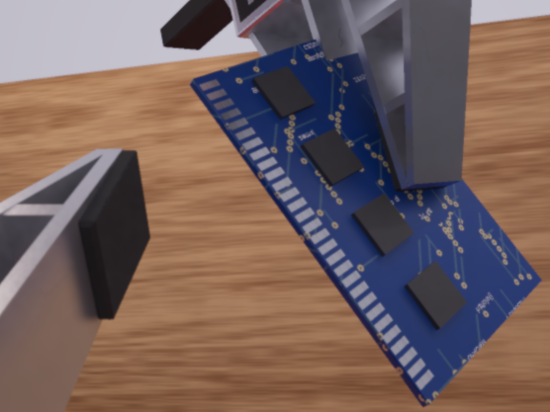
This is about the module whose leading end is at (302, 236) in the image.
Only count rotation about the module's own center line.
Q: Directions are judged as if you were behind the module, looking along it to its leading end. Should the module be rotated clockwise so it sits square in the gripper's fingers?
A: no

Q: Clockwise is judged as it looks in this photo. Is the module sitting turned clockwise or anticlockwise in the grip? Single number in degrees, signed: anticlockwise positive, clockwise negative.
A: 13
